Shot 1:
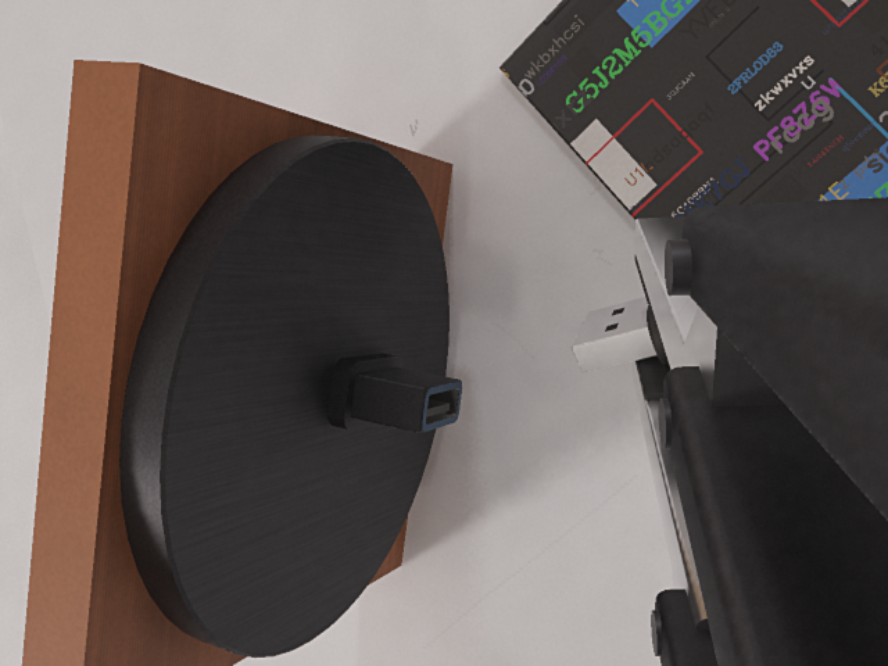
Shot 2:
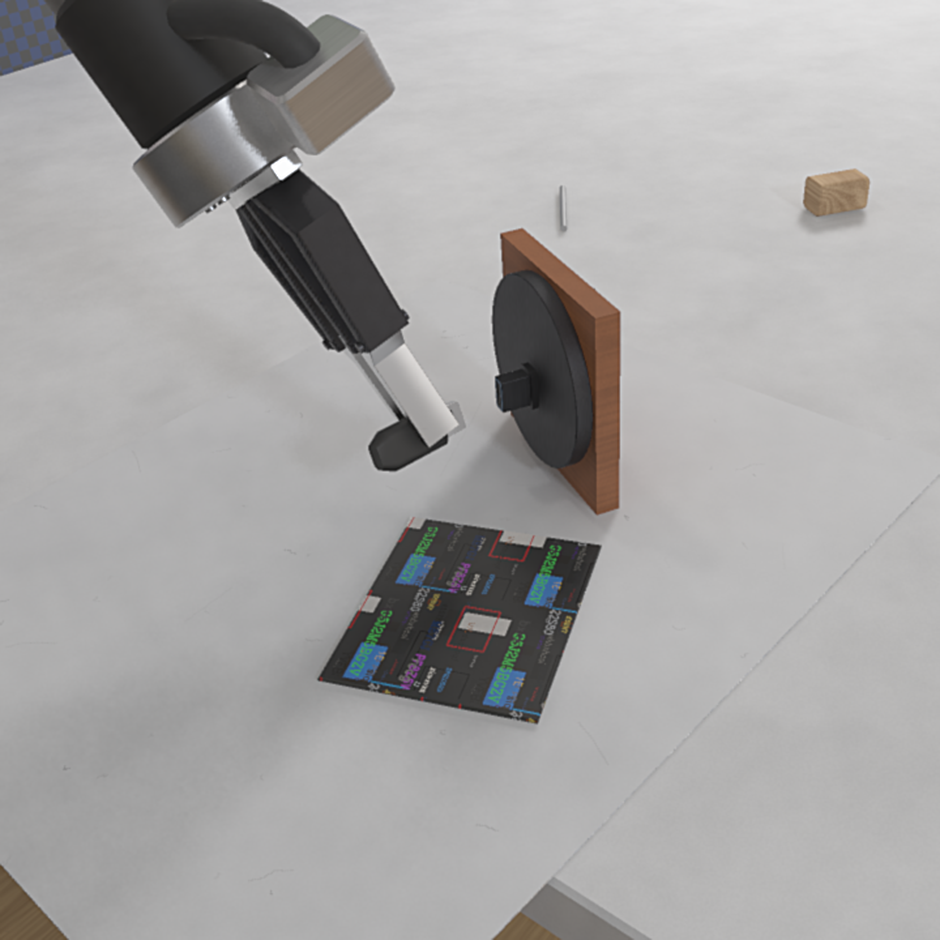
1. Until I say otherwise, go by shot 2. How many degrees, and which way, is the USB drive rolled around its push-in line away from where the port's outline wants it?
25° counterclockwise.
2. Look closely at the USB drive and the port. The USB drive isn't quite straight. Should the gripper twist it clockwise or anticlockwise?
clockwise
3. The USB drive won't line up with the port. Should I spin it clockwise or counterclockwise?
Spin it 25° clockwise.
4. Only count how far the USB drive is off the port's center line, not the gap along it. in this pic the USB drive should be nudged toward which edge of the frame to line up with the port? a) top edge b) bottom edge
a
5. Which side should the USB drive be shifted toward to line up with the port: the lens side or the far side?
the far side
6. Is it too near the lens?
Yes
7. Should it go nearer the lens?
No
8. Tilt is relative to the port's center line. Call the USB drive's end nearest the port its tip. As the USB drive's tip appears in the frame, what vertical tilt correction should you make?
Tip tilted down
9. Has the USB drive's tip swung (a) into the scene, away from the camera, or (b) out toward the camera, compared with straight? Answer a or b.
a
